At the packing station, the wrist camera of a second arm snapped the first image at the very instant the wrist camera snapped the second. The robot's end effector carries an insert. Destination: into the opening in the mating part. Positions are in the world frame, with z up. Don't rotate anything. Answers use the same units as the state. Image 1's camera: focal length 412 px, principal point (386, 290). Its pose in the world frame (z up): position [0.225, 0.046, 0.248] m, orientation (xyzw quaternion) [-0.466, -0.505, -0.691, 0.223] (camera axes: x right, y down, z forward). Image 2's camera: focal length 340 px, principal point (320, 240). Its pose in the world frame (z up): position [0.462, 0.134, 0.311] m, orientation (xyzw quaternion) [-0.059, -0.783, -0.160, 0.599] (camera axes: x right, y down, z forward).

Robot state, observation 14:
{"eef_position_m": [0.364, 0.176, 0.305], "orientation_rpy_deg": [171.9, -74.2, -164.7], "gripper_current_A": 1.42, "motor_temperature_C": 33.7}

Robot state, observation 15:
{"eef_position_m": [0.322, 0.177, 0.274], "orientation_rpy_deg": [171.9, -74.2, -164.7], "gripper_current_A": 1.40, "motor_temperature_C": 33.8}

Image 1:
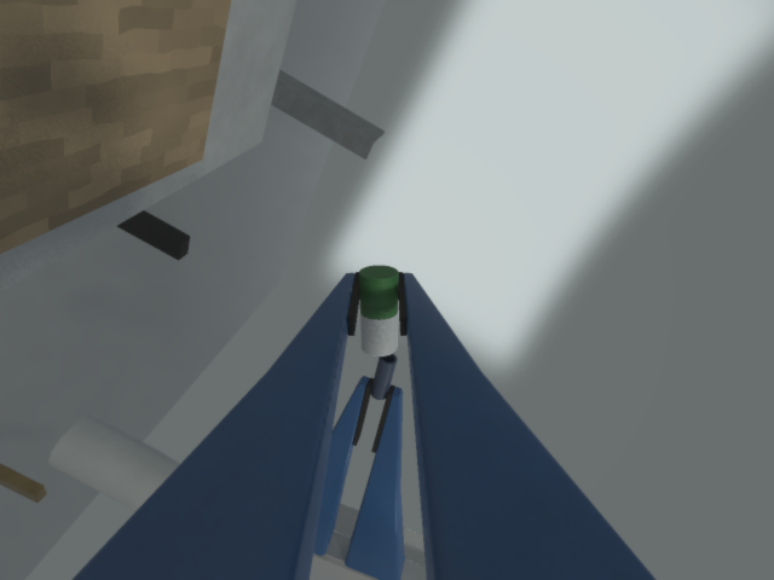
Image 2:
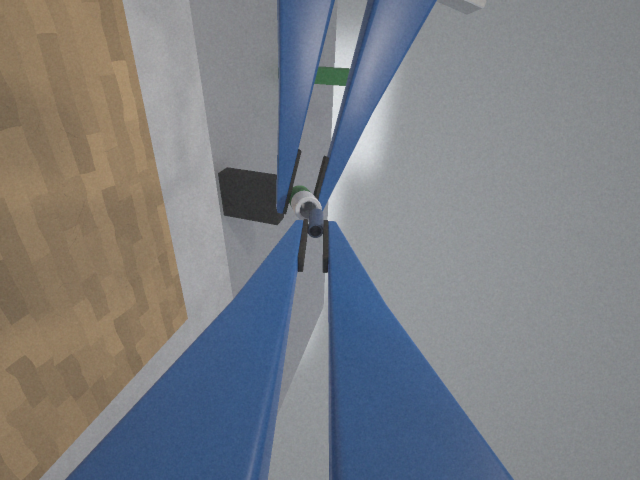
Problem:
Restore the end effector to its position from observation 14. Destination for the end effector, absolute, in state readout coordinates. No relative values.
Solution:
[0.364, 0.176, 0.305]
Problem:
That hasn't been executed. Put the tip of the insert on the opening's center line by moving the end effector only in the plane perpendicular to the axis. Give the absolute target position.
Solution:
[0.324, 0.176, 0.271]
